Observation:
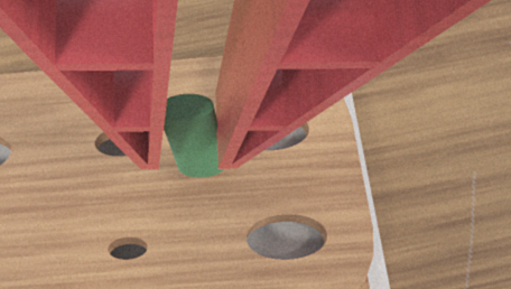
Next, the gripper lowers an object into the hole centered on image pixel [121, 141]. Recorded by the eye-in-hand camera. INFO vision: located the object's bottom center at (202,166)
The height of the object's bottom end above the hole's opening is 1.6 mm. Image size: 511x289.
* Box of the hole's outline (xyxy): [94, 127, 148, 156]
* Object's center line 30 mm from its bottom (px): (186,113)
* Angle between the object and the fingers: 10°
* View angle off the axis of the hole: 25°
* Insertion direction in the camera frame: [0.07, 0.44, 0.89]
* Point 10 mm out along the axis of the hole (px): (118,122)
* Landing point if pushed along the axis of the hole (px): (202,169)
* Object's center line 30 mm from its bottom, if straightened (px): (204,104)
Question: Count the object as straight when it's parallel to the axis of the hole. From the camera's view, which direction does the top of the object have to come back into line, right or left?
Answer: Right
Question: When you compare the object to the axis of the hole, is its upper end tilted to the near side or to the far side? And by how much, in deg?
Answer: Near side, 3°
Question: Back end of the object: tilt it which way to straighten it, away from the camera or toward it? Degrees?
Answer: Away from the camera, 3°
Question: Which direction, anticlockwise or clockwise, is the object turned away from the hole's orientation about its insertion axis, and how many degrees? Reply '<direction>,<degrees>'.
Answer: clockwise,4
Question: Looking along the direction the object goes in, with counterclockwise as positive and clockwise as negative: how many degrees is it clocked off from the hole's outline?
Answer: -4°
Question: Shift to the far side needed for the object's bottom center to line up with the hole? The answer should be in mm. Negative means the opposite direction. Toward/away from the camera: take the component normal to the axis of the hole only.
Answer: 8.2
